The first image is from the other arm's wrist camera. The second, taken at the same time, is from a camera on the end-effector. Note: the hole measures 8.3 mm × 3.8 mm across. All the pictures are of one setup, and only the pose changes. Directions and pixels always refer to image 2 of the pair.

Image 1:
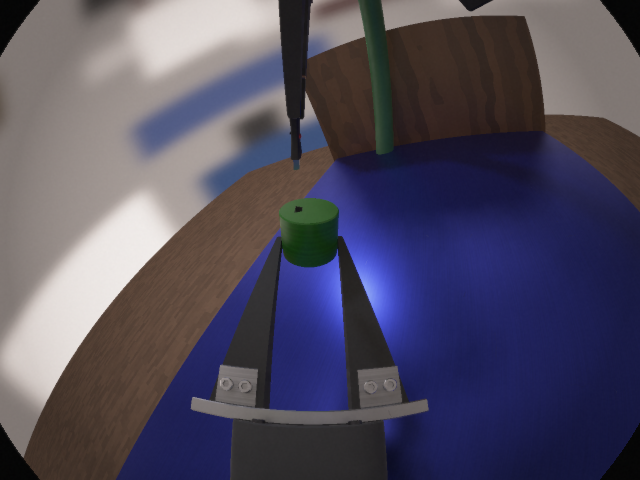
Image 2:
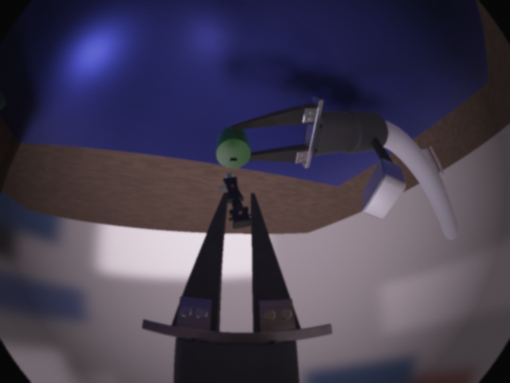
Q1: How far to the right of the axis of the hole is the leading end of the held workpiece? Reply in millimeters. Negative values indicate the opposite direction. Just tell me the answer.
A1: -5

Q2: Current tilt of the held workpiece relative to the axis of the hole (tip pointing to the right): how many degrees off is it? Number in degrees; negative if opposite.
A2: -9.4
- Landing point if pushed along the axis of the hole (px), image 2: [228, 159]
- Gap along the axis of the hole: 23 mm

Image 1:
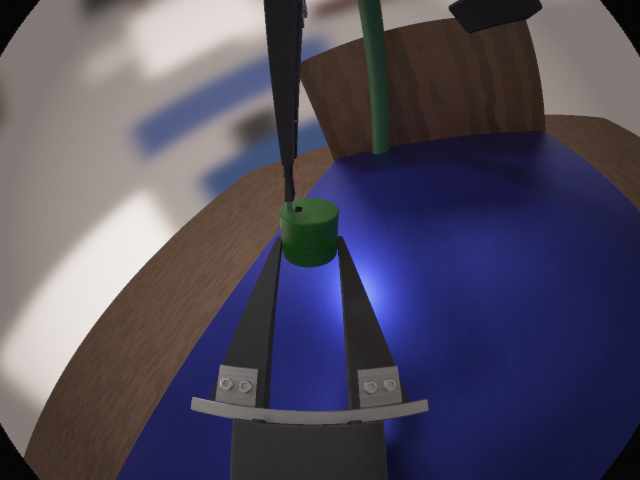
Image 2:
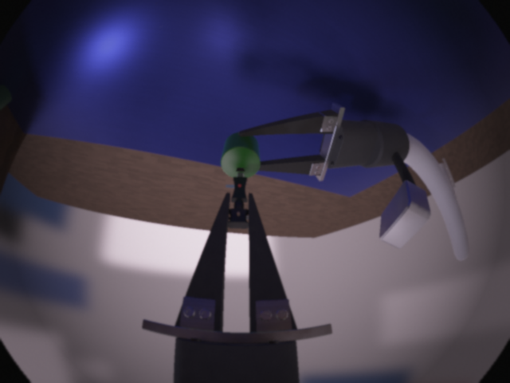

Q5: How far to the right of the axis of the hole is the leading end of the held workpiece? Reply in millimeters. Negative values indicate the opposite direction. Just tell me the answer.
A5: 0

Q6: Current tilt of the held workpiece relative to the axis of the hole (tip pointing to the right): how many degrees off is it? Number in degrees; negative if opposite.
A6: 0.0
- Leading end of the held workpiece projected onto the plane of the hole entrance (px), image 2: [240, 173]
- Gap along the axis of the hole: 0 mm

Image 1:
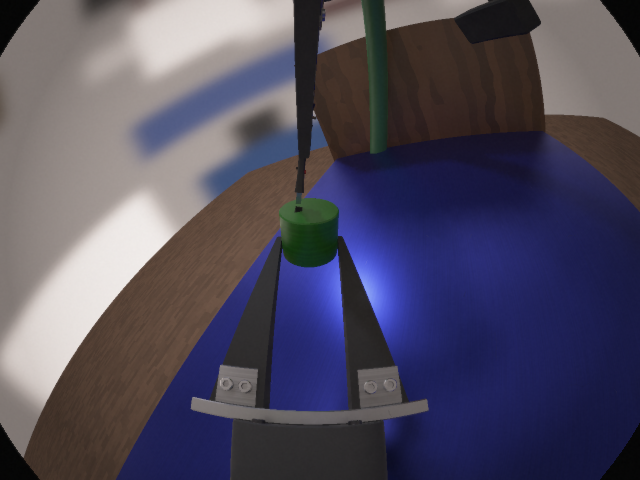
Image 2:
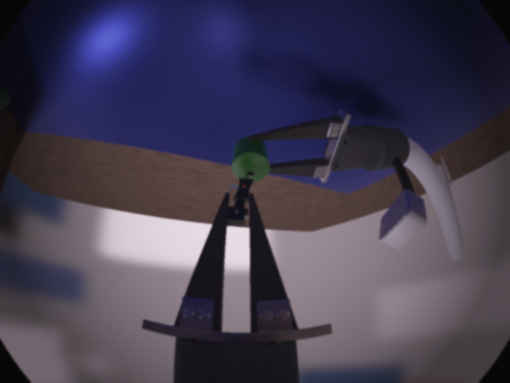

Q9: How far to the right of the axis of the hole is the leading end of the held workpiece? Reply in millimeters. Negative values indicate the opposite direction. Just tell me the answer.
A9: -3

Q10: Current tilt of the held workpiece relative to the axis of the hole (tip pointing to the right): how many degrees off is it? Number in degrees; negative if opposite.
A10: 8.6
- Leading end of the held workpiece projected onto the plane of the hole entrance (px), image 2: [247, 173]
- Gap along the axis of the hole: 3 mm

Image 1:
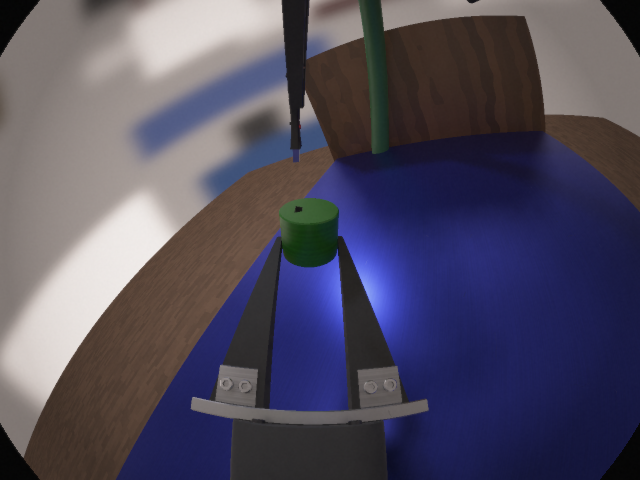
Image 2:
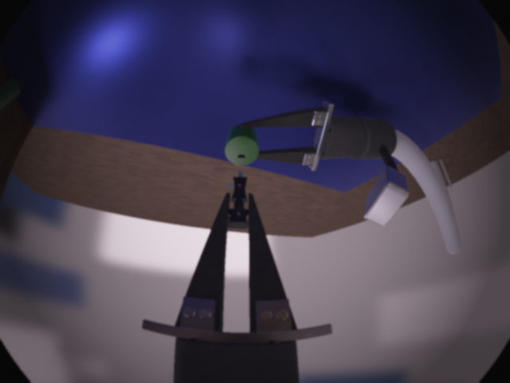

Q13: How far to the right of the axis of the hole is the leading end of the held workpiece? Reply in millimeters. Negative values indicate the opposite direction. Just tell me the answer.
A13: 0

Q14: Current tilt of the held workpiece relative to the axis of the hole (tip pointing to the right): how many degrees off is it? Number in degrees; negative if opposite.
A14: 0.0
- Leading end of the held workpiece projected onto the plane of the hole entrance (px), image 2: [241, 156]
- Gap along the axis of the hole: 28 mm

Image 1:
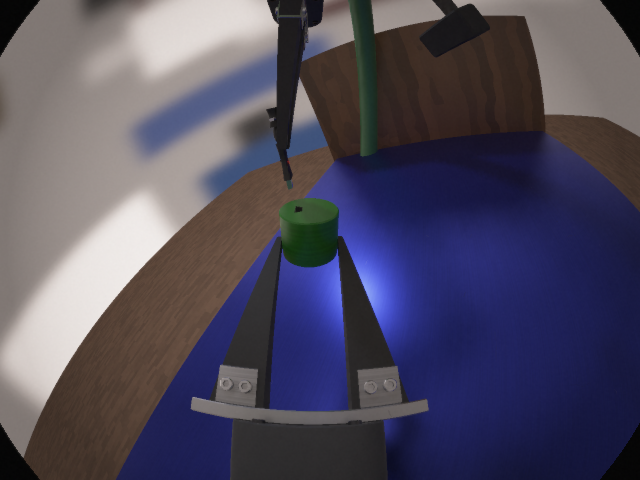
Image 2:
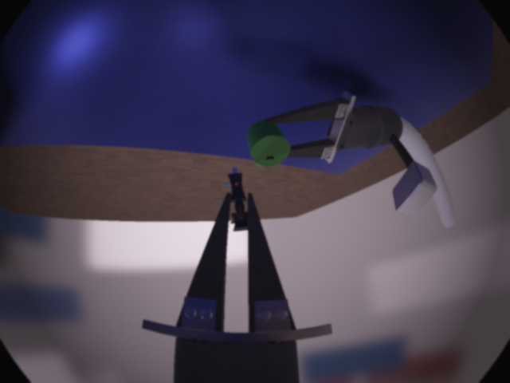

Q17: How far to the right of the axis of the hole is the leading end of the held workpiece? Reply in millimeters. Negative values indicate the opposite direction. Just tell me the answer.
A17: -33

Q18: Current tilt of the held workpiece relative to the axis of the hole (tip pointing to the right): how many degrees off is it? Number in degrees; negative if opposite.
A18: 2.7
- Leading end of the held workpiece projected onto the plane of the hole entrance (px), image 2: [234, 167]
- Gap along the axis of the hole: 2 mm
